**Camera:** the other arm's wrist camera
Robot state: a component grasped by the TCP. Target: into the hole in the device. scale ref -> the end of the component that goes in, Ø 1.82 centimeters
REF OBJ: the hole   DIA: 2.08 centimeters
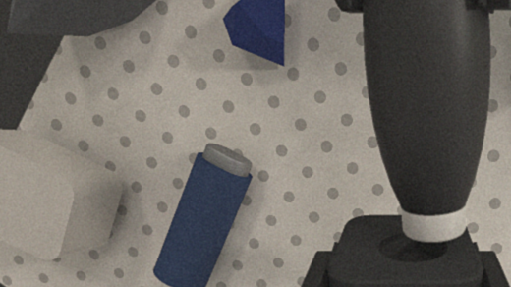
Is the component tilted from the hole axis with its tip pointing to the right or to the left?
right
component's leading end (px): (434, 229)
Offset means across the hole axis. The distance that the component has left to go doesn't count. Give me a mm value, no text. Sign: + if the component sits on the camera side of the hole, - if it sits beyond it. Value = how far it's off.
2.4
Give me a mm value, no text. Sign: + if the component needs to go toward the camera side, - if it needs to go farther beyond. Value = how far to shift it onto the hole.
-2.4
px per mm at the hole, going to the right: 3.3
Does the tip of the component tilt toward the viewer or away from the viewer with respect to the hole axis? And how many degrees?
0°
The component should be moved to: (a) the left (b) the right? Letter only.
a
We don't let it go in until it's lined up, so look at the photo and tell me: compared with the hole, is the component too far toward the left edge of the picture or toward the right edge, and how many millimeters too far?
Toward the right edge, 6.3 mm
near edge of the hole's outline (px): (411, 261)
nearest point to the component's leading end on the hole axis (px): (412, 225)
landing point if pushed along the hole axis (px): (433, 249)
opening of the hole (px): (412, 245)
